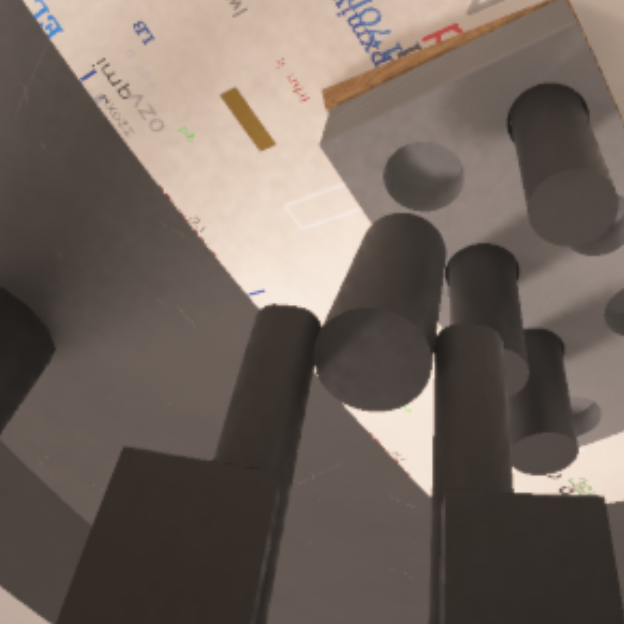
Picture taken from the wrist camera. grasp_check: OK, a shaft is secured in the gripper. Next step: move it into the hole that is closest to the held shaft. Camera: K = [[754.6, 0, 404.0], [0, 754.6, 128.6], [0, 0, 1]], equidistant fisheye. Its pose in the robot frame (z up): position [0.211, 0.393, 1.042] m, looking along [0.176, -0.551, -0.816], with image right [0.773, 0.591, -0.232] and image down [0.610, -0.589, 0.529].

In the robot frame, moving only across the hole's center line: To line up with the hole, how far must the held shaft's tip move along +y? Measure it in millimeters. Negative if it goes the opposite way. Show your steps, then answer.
Move right ≈ 4.1 mm, along [0.80, 0.57, -0.19]
Move farther from the camera ≈ 0.8 mm, along [0.60, -0.80, 0.11]
y: 4.1 × 0.57 + 0.8 × -0.8 = 1.7 mm
=> 1.7
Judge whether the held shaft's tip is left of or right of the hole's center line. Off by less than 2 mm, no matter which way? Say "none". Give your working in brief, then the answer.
Tip at (403, 253), hole at (423, 177)
Gap along the axis ≈ 35.7 mm
Pushed straight in, it lands at (408, 174)
Its miss has a component of 15.3 px left
Scale that way ≈ 3.75 px/mm
Offset = 15.3 / 3.75 = 4.1 mm
=> Left
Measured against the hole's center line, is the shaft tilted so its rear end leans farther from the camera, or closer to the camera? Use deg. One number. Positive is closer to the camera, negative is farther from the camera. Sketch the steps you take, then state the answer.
Tip at (403, 253)
50 mm back along its center line: (374, 354)
If it were straight, that would be at (391, 420)
The difference has a component of 55.8 px closer to the camera
At about 3.99 px/mm, that's 55.8 / 3.99 = 14.0 mm
Its rear end leans asin(14.0 / 50) = 16° that way, so its tip points farther from the camera
=> 16
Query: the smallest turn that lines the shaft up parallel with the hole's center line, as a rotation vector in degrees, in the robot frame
[11, 12, -4]
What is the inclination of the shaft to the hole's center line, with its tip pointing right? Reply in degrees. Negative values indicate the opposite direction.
4
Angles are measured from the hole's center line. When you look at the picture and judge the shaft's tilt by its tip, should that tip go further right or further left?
The tip should go further left.
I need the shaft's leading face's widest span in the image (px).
86 px
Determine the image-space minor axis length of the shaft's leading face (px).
80 px
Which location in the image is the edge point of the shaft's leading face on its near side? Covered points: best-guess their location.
(406, 212)
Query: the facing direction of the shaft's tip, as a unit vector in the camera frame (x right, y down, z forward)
[0.09, -0.18, 0.98]
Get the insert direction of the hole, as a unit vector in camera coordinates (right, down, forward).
[0.04, -0.45, 0.89]
